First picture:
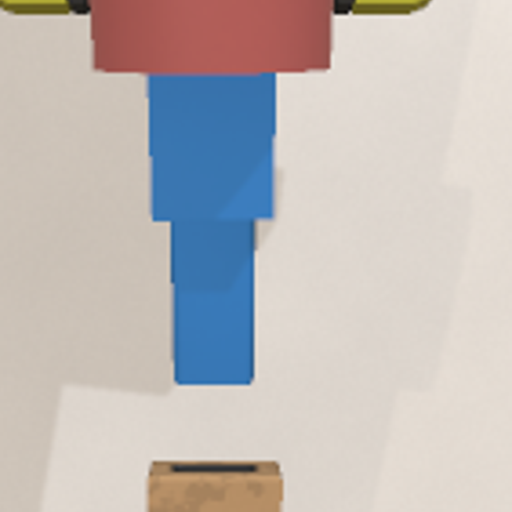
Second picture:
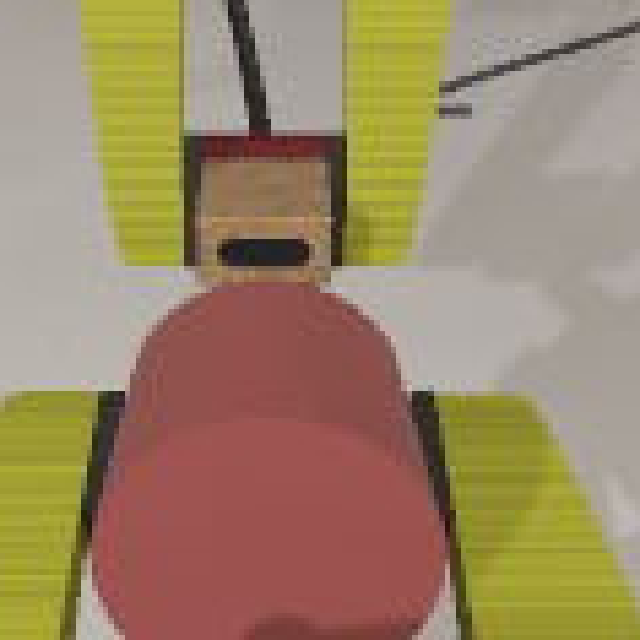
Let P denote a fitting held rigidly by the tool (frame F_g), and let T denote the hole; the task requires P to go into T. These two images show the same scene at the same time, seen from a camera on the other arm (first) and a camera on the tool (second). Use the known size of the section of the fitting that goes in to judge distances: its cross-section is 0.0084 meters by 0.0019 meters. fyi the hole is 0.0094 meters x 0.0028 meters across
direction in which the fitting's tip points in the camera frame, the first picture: [0.00, 0.90, 0.43]
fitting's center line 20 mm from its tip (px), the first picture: (212, 186)
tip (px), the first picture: (213, 382)
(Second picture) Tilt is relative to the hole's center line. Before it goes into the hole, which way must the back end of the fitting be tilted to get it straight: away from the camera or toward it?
The back end must be tilted 9° away from the camera.
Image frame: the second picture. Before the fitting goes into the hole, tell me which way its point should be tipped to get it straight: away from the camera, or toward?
Toward
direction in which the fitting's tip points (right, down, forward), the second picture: [0.01, -0.31, 0.95]
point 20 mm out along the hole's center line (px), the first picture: (214, 279)
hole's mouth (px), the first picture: (214, 468)
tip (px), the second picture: (265, 290)
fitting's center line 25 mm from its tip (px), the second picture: (266, 369)
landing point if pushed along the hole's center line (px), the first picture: (213, 468)
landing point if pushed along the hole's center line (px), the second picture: (265, 253)
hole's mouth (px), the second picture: (264, 253)
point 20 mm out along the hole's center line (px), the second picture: (263, 337)
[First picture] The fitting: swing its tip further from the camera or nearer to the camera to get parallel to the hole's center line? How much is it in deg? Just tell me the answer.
nearer, 9°
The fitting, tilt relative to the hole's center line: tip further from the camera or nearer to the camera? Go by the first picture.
further
